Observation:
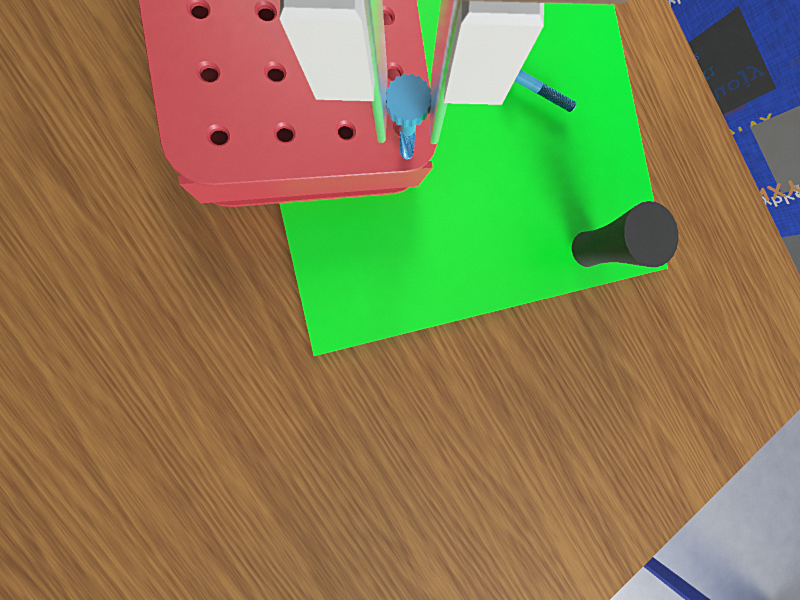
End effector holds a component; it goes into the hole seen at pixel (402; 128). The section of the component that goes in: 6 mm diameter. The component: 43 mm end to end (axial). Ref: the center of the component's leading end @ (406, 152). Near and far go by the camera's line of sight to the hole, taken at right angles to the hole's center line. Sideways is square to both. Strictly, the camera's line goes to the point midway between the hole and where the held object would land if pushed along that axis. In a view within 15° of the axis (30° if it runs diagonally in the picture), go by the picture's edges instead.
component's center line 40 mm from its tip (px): (408, 102)
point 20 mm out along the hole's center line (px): (414, 101)
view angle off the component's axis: 21°
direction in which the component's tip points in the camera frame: [0.00, -0.02, 1.00]
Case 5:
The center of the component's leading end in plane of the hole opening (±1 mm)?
yes
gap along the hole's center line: 0.8 mm
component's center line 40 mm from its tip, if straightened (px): (436, 97)
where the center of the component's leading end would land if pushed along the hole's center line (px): (406, 153)
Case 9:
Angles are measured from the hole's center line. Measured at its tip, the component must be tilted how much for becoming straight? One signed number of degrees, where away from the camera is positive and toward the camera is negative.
-9°
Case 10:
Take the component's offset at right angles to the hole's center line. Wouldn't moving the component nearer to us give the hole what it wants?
No
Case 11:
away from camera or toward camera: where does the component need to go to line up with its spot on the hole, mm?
away from camera, 9.0 mm
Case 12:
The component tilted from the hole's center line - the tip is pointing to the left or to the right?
right
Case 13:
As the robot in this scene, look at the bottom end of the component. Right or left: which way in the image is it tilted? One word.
right
